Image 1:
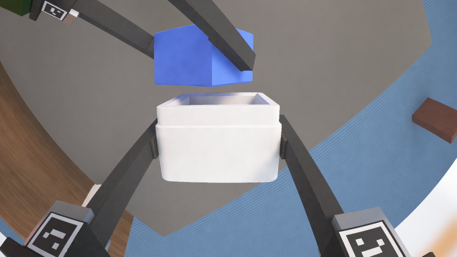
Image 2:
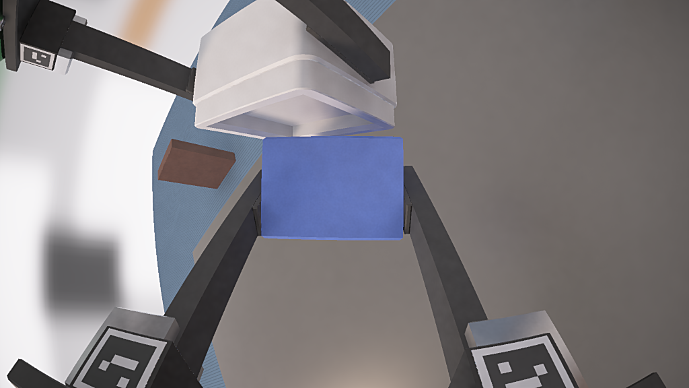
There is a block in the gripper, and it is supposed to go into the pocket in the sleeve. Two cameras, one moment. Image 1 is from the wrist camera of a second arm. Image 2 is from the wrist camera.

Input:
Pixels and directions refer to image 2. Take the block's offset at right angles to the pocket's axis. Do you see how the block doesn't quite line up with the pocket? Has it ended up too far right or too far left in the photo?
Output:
It's ended up too far right.
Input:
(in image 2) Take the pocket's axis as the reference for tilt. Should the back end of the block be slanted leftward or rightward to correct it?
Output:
It should be slanted rightward.
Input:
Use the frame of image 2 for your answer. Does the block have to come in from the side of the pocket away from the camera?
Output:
Yes
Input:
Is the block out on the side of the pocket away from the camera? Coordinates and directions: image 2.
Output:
Yes
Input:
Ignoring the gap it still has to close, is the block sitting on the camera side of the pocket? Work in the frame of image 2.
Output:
No
